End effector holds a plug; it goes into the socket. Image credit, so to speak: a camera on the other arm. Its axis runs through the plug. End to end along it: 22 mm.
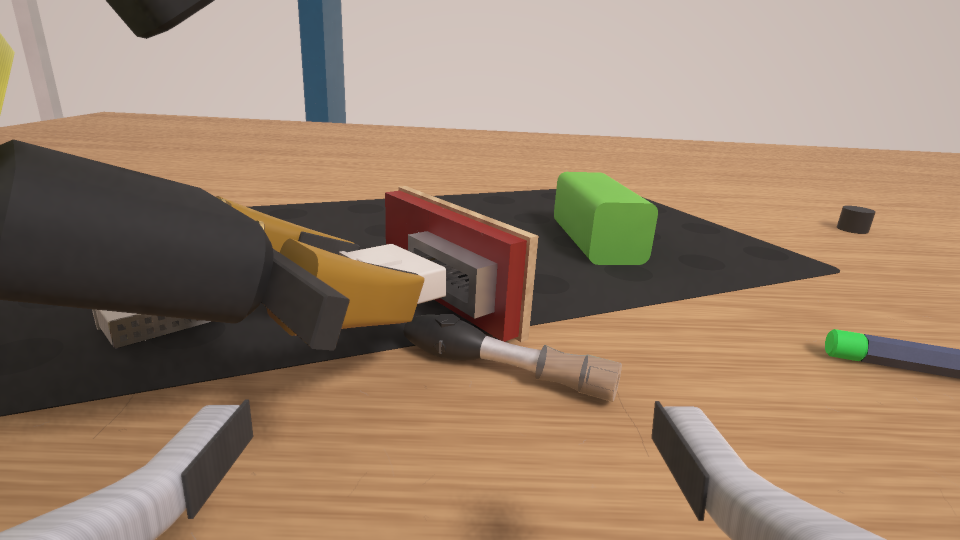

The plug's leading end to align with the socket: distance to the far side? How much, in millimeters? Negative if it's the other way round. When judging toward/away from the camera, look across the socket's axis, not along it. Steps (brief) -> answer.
Leading end at (417, 268), socket at (439, 274)
Gap along the axis ≈ 11.9 mm
Pushed straight in, it lands at (443, 262)
Its miss has a component of 6.8 px to the near side
Scale that way ≈ 1.42 px/mm
Offset = 6.8 / 1.42 = 4.8 mm
Answer: 4.8
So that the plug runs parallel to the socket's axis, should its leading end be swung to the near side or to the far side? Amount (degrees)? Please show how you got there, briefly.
Leading end at (417, 268)
10 mm back along its center line: (394, 273)
If it were straight, that would be at (394, 273)
The difference has a component of 0.0 px to the far side
At about 1.34 px/mm, that's 0.0 / 1.34 = 0.0 mm
Its rear end leans asin(0.0 / 10) = 0° that way
Answer: 0 deg
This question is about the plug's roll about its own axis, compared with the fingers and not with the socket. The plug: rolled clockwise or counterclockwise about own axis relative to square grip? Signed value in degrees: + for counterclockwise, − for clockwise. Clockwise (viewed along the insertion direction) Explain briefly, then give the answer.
Across its leading end, its midline runs from (417, 254) to (417, 282)
Square in the fingers, that would run from (417, 254) to (417, 282)
So it's rolled about 0°
Answer: 0
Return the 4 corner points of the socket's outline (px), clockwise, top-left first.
(413, 247), (469, 276), (467, 304), (413, 272)
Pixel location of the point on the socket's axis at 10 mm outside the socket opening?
(417, 279)
